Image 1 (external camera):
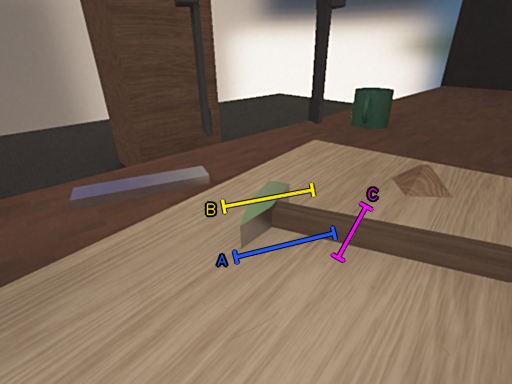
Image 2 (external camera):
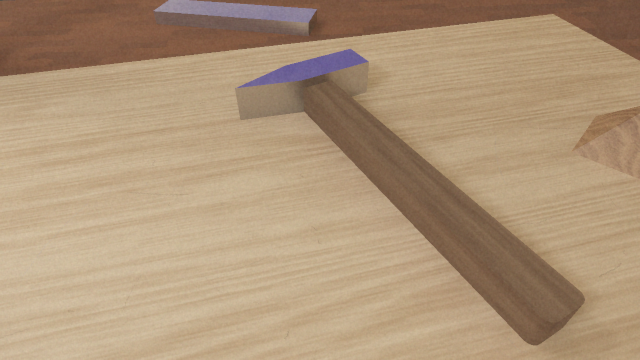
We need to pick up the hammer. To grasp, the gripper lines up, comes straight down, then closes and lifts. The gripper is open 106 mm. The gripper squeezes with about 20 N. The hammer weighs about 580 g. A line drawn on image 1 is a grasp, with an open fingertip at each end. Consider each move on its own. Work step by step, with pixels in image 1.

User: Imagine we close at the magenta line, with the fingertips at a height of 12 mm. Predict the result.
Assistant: Open fingertips: (338, 257) and (366, 206)
Way in: clear.
The fingers overlap it by 9 mm from their tips.
Width at the pads: 27 mm
Once gripped, the pads press on it about 10° from head-on.
Weight: about 580 g
Center of mass: (277, 210), 85 mm horizontally from the middle of where it's gripped
That's more twist than the pads can resist.
Answer: It swings in the fingers, since they grip too far from its center of mass.

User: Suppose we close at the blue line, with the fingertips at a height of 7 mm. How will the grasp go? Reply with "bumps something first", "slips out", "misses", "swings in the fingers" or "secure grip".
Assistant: Open fingertips: (235, 257) and (333, 233)
Way in: a finger hits the hammer at (339, 225).
Answer: bumps something first
